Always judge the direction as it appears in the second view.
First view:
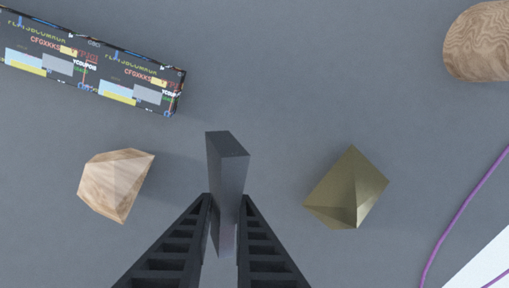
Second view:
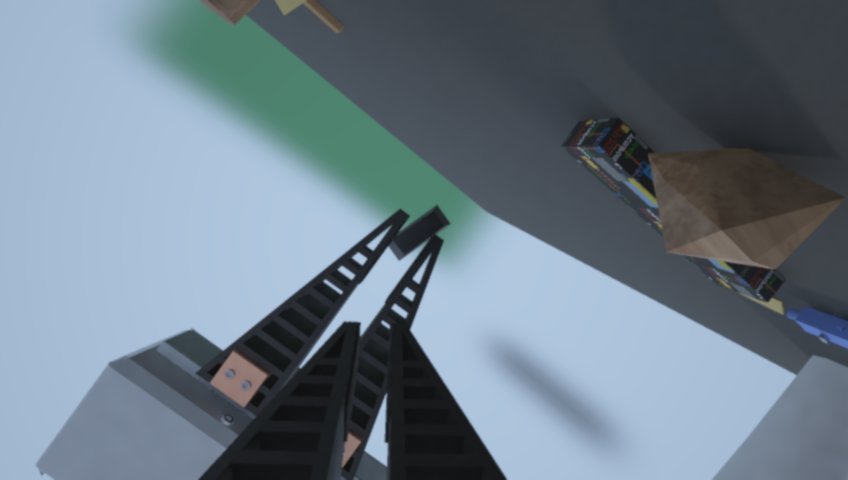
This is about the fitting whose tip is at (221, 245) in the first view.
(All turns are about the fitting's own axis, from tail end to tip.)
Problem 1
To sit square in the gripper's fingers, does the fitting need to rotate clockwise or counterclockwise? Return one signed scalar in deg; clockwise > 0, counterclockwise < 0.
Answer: -18

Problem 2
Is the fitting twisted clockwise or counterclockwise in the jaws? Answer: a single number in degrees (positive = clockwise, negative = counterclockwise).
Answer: 18

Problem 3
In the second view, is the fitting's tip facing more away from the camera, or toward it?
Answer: toward
